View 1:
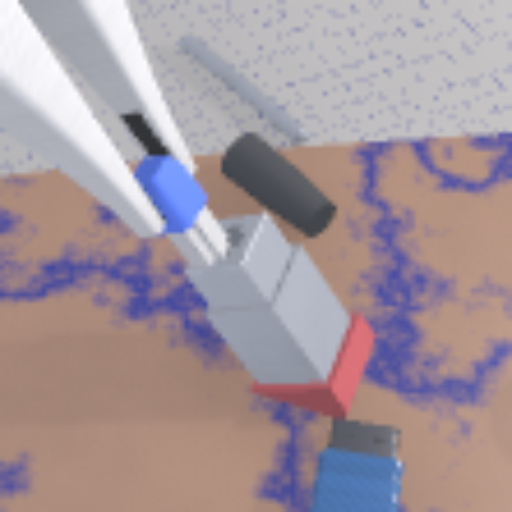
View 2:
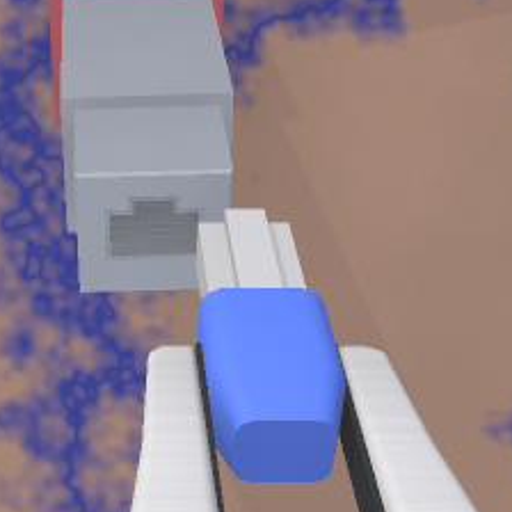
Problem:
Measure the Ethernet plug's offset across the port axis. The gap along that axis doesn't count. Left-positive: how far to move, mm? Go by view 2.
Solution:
11.3 mm
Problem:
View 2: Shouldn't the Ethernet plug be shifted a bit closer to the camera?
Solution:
No
